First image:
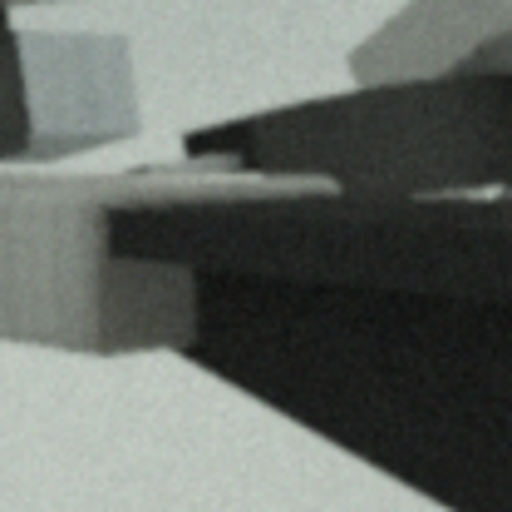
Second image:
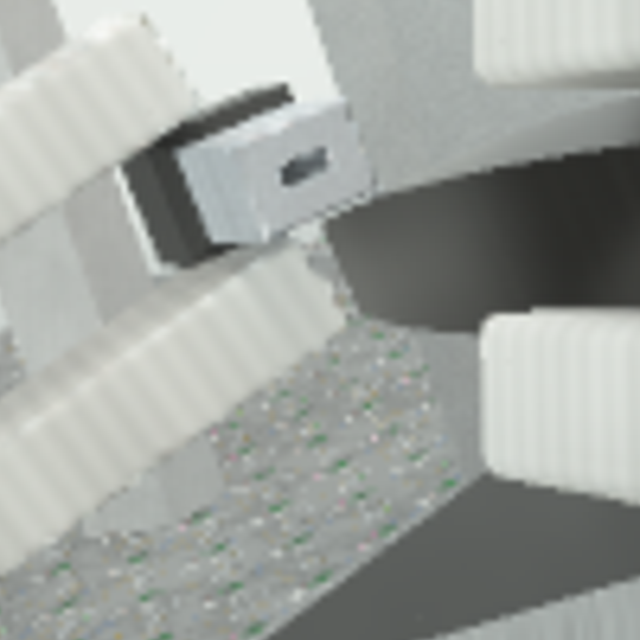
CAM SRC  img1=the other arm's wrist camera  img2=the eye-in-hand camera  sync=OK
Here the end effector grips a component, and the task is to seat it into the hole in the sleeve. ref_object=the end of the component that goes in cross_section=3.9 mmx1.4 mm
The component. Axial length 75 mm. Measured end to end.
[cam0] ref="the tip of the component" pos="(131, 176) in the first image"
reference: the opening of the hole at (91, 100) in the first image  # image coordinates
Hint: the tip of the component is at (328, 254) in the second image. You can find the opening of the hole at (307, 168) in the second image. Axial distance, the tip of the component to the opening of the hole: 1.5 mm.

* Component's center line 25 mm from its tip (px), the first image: (327, 154)
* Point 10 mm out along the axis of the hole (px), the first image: (178, 102)
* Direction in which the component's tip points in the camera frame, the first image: [-0.76, 0.09, -0.64]
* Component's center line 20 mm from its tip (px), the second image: (437, 237)
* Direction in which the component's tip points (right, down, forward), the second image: [-0.46, 0.03, 0.89]
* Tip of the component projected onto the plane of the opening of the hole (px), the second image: (321, 254)
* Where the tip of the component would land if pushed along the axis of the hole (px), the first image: (118, 176)
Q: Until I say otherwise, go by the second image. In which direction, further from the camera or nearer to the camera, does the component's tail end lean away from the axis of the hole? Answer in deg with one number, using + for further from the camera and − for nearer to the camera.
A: -1
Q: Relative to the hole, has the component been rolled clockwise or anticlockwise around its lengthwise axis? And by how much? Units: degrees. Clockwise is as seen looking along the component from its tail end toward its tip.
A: Can't tell exactly from this view: somewhere between 22 deg clockwise and 6 deg anticlockwise. A closer look or another angle would help.
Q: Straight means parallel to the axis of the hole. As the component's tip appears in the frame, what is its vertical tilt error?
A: Tip tilted down
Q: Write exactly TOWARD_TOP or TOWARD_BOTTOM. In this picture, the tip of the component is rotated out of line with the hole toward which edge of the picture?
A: TOWARD_BOTTOM
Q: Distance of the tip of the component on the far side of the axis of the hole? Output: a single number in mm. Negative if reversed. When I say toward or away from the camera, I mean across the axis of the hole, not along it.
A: +1
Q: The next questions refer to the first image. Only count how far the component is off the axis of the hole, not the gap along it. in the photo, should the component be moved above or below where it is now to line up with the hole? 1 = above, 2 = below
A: 1
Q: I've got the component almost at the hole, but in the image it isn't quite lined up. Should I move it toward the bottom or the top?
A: top
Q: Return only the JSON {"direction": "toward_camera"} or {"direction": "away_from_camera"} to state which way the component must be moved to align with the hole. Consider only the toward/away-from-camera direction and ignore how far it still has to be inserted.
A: {"direction": "away_from_camera"}
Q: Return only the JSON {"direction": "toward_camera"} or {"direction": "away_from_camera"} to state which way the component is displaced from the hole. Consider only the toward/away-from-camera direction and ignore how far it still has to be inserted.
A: {"direction": "toward_camera"}
